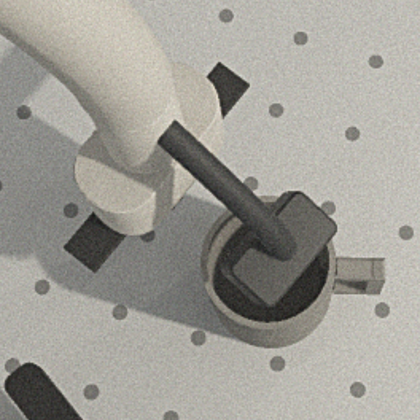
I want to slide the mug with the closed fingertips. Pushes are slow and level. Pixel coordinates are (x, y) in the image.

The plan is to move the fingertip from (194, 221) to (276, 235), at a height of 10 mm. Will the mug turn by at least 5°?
Yes
